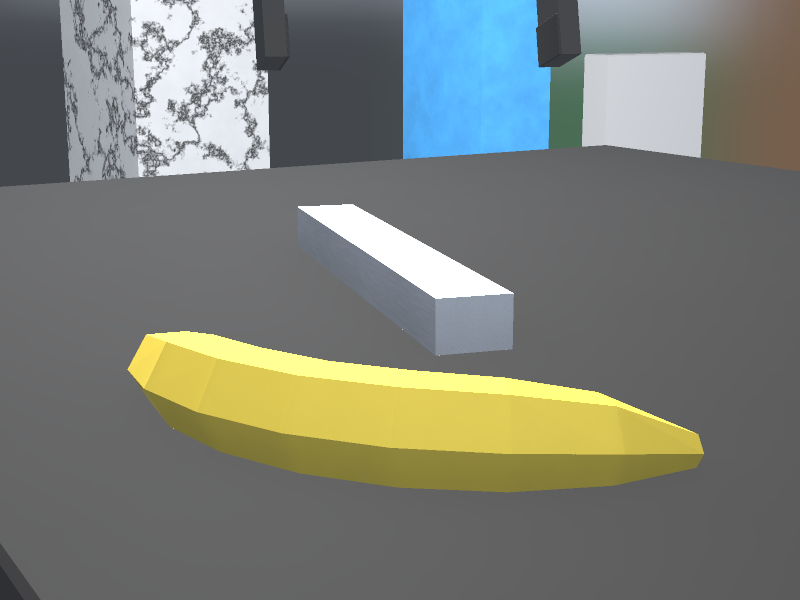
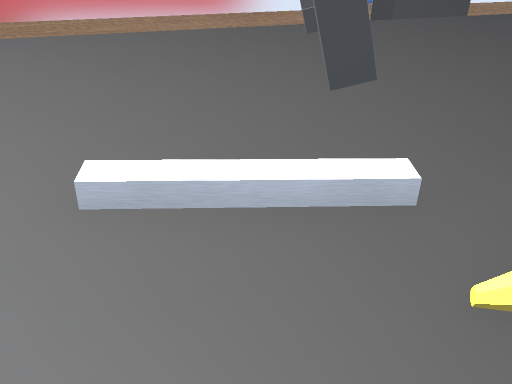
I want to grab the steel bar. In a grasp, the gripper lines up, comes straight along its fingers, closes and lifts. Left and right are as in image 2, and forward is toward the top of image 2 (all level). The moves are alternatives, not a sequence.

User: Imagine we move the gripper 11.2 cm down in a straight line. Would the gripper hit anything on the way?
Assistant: Yes.

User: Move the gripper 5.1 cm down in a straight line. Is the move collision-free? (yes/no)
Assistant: yes

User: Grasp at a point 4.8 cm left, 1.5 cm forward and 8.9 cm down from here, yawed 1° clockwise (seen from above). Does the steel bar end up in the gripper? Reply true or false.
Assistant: true

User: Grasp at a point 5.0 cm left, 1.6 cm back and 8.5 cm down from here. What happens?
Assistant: It's held firmly, and lifts cleanly.

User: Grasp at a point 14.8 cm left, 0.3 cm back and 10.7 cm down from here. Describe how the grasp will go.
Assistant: A finger hits the table on the way in.

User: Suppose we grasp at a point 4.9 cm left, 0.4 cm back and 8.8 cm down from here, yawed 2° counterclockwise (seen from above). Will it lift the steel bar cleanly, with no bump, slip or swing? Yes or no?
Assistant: Yes

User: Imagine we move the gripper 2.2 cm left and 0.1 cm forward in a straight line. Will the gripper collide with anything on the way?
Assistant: No

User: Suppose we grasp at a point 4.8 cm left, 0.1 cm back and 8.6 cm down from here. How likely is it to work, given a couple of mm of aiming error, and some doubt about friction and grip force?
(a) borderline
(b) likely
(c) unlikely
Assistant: b
